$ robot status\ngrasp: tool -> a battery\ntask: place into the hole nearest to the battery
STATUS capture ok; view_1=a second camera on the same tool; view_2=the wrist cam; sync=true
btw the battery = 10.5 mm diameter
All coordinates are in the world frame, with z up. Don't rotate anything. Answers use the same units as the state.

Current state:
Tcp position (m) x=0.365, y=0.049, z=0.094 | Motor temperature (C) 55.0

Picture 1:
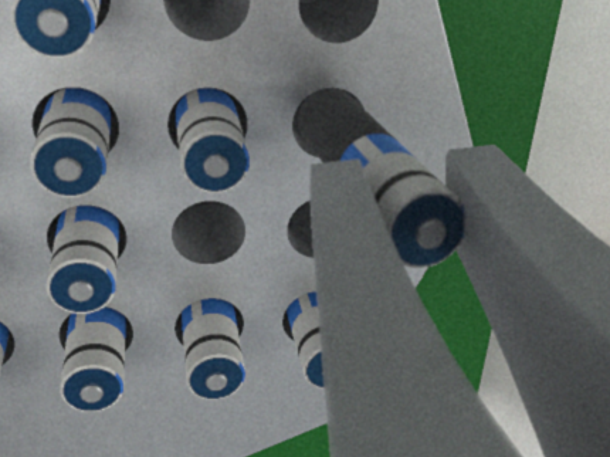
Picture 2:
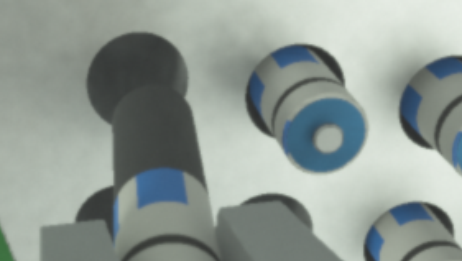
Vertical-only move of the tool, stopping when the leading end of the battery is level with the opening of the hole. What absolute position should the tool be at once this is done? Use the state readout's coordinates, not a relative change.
x=0.365, y=0.049, z=0.089
